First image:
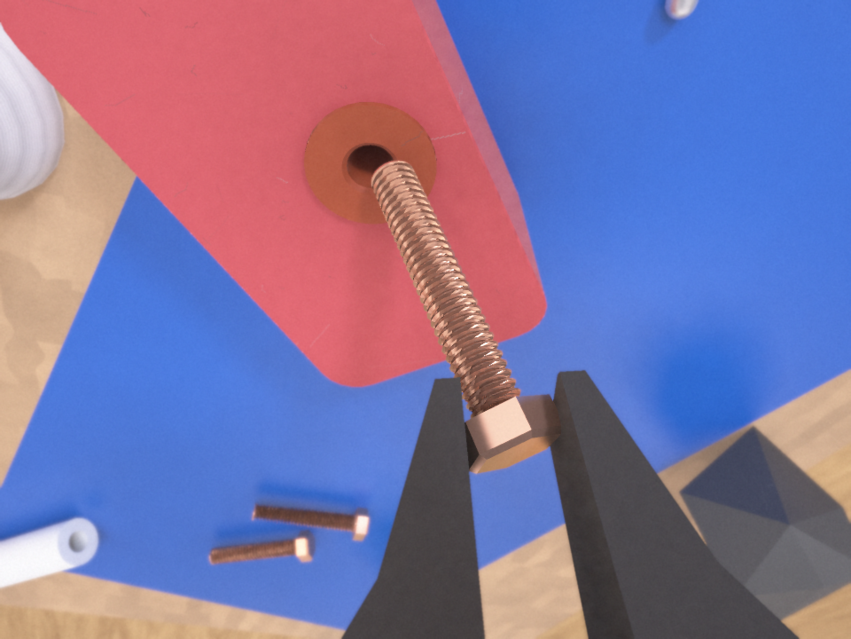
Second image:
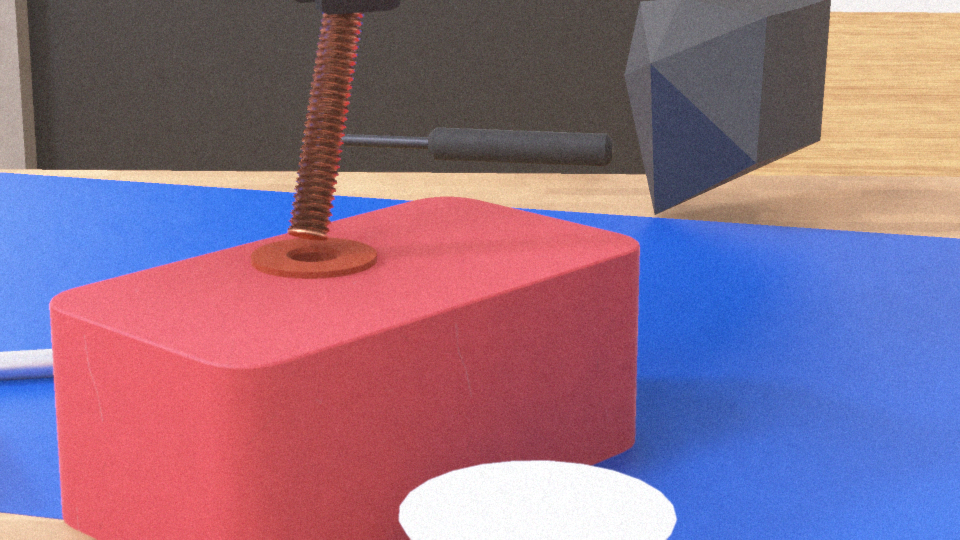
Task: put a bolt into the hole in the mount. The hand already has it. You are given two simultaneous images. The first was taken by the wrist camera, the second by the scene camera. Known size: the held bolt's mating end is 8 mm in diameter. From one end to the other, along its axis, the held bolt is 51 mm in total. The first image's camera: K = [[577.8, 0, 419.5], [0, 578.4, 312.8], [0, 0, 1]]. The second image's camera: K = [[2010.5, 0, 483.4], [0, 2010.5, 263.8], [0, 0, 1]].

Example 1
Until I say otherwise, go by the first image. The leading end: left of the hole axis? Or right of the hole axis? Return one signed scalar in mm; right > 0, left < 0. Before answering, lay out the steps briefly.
Leading end at [391, 176], hole at [370, 169]
Gap along the axis ≈ 2.4 mm
Pushed straight in, it lands at [391, 168]
Its miss has a component of 21.0 px right
Scale that way ≈ 5.73 px/mm
Offset = 21.0 / 5.73 = 3.7 mm
Answer: 3.7
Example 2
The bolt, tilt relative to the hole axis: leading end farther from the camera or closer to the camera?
closer
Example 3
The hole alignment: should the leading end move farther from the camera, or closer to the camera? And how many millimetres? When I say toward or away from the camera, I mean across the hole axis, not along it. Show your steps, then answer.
The first image: leading end at [391, 176], hole at [370, 169]
The second image: leading end at [307, 236], hole at [313, 254]
Let g be the gap along the axis, d the offset away from the first image's camera, and s the offset to the right in the first image
s ≈ 3.7 mm
In the first image it looks 0.7 mm out along the axis: 0.5 g + 0.86 d - 0.03 s = 0.7
In the second image it looks 3.3 mm out along the axis: 0.96 g + 0.05 d + 0.27 s = 3.3
Solving: g = 2.4 mm, d = -0.5 mm
Answer: 0.5 mm farther
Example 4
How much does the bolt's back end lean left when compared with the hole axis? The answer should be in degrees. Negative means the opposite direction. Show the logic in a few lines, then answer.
Leading end at [391, 176]
50 mm back along its center line: [514, 444]
If it were straight, that would be at [385, 414]
The difference has a component of 144.2 px right
At about 8.15 px/mm, that's 144.2 / 8.15 = 17.7 mm
Its back end leans asin(17.7 / 50) = 21° that way, so its leading end points left
Answer: -21
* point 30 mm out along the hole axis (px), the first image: [362, 281]
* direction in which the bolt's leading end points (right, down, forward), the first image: [-0.35, -0.82, 0.45]
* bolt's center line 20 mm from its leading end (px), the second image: [324, 131]
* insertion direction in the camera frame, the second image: [0.00, 0.96, 0.28]
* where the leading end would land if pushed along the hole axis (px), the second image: [308, 249]
